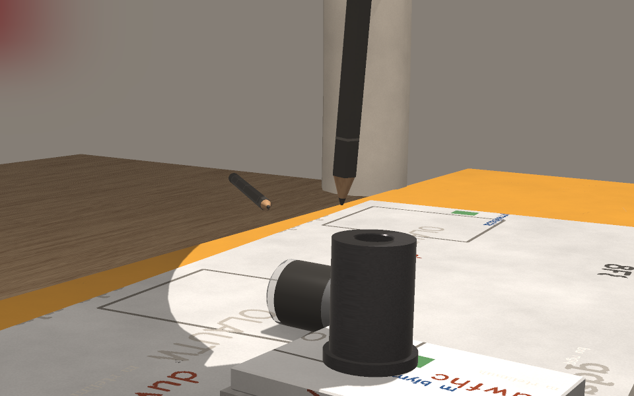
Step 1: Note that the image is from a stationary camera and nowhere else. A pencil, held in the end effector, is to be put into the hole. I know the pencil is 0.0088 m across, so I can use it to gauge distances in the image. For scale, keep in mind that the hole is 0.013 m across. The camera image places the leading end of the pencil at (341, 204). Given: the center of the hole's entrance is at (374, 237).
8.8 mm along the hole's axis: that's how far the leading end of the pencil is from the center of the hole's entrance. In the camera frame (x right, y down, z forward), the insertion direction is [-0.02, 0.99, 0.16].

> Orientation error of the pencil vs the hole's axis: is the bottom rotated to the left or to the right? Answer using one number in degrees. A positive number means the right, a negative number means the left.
-3.3

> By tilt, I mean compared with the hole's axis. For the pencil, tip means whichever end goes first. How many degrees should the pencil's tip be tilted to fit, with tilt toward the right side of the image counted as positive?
3.3°

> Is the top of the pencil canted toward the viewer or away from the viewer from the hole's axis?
toward

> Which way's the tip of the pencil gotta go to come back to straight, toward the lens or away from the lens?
Toward

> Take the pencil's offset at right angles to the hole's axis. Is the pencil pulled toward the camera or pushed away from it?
pushed

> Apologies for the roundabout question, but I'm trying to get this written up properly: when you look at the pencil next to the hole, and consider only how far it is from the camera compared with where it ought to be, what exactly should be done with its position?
Move it closer to the camera

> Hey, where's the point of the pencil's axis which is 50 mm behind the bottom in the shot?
(354, 55)

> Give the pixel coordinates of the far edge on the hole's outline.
(373, 233)

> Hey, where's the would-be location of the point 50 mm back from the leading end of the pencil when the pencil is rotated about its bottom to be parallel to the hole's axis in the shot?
(345, 53)

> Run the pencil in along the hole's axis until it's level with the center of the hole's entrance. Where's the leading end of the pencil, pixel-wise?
(341, 230)

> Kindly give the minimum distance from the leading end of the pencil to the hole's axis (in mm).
14 mm

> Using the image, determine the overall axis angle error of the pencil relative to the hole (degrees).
9.2 degrees
